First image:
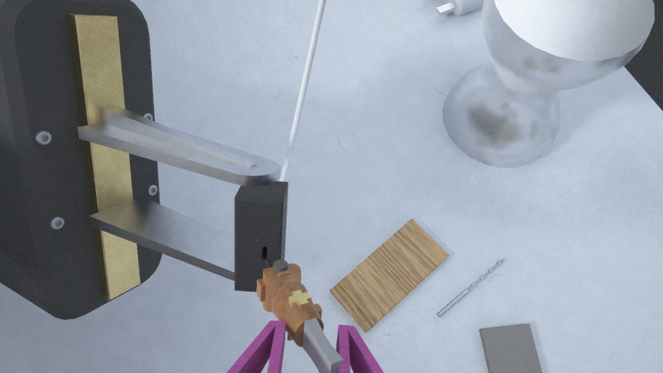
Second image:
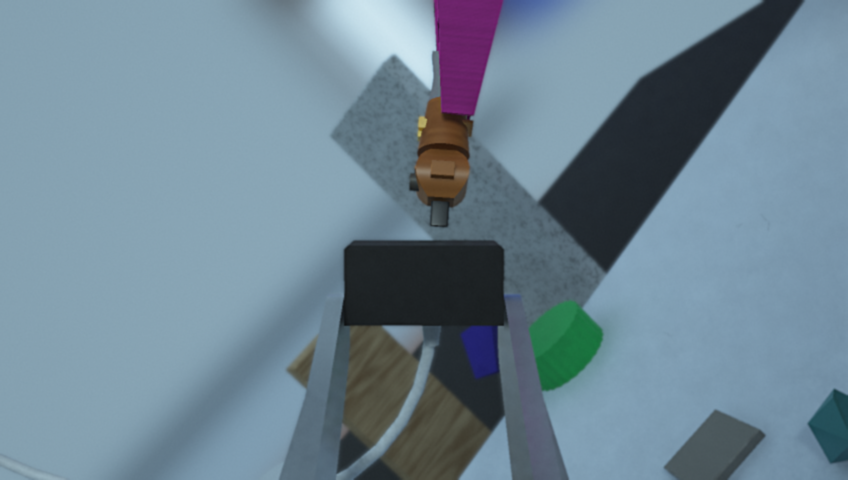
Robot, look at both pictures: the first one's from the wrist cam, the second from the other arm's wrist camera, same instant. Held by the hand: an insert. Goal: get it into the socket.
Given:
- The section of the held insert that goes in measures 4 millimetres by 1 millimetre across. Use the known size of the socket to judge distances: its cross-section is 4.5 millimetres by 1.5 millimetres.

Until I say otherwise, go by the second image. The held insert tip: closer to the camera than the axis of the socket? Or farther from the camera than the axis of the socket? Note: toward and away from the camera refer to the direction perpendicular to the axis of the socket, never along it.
farther

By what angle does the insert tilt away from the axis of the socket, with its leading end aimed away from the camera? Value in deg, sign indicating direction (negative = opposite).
-28

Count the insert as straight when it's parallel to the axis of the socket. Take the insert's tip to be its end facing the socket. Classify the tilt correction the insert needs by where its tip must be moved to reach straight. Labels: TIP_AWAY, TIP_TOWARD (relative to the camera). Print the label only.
TIP_AWAY

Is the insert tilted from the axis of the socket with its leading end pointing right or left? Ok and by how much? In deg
3 degrees left

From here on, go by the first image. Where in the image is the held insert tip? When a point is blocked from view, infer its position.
x=267, y=264

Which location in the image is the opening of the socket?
x=264, y=253

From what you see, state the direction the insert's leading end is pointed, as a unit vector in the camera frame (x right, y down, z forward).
[-0.46, -0.42, 0.78]

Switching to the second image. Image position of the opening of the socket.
x=431, y=241

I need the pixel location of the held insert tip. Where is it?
x=438, y=226

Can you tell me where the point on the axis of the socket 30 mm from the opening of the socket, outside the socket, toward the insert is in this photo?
x=431, y=96

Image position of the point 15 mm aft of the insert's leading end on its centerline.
x=442, y=163

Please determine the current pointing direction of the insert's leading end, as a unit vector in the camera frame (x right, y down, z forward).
[-0.06, 0.92, -0.38]

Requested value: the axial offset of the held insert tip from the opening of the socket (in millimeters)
3

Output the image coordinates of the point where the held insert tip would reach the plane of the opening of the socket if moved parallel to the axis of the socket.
x=438, y=241

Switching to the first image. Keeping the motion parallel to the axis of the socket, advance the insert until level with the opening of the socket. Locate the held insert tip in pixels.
x=268, y=258

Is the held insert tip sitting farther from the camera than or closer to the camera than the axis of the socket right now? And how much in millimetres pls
1 mm farther

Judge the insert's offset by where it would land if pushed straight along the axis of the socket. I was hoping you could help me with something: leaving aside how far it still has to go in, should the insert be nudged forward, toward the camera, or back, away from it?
forward

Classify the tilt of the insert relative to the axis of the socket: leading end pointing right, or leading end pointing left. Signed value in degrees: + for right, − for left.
-28

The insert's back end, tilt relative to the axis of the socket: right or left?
right
